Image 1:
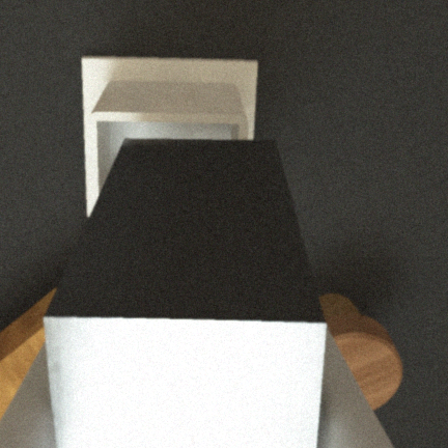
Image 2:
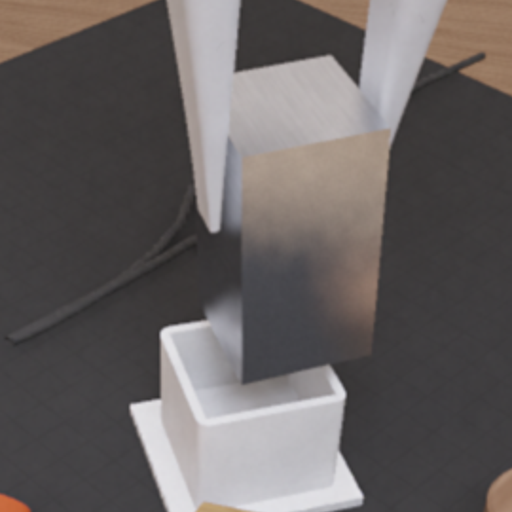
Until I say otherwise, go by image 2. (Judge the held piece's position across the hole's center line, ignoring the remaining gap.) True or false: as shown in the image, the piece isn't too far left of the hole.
True
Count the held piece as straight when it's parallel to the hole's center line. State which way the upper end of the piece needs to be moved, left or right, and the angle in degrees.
Right, 2 degrees
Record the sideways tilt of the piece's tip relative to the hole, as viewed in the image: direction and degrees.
Right, 2°
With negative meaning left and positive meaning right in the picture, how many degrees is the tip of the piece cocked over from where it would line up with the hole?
2°
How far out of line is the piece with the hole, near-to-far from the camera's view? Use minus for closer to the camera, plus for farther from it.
+2.7 mm
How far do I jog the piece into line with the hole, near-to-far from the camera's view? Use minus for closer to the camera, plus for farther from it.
-2.7 mm
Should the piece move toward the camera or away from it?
toward
